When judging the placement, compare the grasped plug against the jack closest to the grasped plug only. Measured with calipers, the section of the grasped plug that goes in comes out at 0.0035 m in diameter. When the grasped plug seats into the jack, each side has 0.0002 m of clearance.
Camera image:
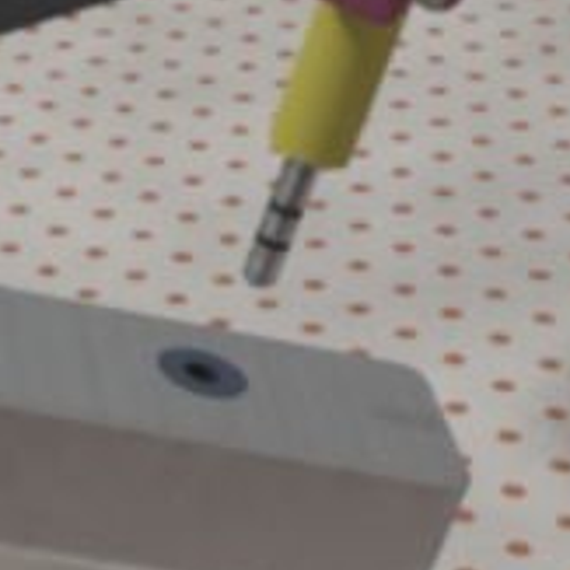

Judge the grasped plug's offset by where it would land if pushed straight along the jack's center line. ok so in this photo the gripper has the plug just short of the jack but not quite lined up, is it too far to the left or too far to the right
too far to the right
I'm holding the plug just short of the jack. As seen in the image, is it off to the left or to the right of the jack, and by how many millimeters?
To the right, 2.1 mm
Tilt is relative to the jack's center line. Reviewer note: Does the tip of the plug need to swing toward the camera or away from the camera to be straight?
The tip needs to swing 4° away from the camera.
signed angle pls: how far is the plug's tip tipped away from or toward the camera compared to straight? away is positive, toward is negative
-4°
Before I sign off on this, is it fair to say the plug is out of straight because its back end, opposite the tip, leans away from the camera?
Yes
